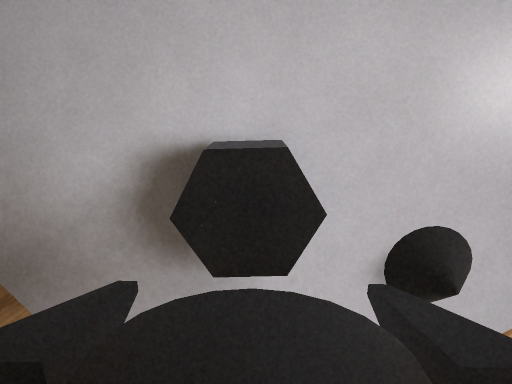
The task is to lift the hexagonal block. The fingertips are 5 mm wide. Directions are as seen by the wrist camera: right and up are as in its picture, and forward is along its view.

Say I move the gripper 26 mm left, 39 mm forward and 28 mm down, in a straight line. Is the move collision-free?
Yes

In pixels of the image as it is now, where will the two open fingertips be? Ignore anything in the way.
(119, 314) and (290, 316)

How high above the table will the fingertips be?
16 mm
